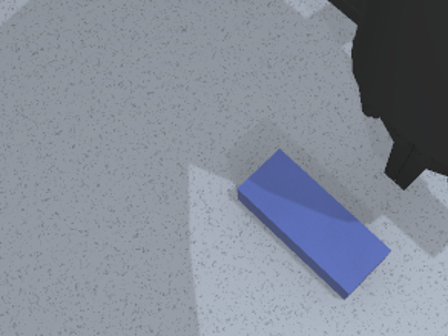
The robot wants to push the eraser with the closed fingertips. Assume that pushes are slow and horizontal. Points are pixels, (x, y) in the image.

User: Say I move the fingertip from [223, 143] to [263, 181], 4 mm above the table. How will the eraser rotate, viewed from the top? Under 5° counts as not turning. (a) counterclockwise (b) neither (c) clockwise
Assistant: b
